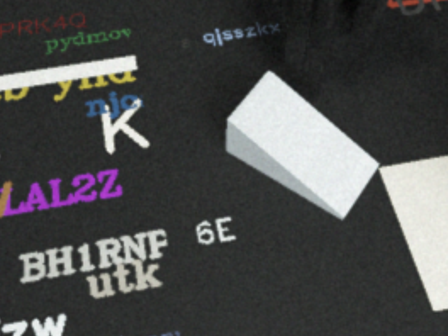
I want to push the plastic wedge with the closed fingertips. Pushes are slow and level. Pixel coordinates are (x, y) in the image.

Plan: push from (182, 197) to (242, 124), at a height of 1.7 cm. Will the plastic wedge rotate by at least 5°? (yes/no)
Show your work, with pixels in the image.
In the image, it goes mostly up.
The center of mass is at (288, 140). Projected to the push's height, it's at (290, 130).
The push's line passes left of the center of mass.
Pushing up, left of the center of mass, turns it clockwise.
Answer: yes
